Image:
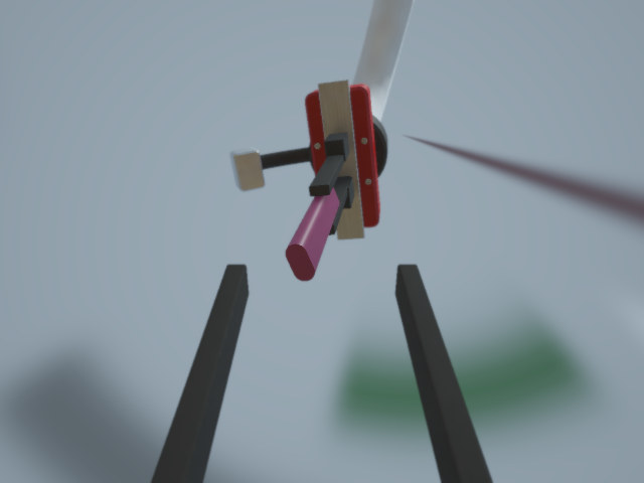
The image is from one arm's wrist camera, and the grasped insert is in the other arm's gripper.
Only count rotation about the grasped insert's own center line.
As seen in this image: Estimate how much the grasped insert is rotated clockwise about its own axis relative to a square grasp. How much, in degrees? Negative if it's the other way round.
-15
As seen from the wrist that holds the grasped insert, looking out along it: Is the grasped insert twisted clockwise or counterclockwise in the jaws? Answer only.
Clockwise
